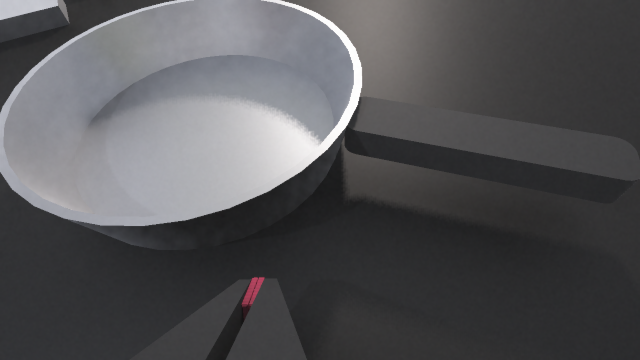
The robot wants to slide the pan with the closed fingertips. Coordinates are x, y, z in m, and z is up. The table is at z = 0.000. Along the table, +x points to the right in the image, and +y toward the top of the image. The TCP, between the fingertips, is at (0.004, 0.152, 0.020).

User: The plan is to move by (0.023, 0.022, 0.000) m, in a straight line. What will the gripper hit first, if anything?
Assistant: Nothing

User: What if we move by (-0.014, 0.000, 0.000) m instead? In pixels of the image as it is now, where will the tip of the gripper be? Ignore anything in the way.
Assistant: (216, 296)

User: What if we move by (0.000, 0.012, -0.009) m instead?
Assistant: (268, 271)

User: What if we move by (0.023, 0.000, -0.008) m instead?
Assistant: (330, 304)

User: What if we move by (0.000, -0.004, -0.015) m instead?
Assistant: (266, 322)

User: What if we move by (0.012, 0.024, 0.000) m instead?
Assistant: (299, 231)

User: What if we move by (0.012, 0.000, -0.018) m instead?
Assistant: (300, 313)
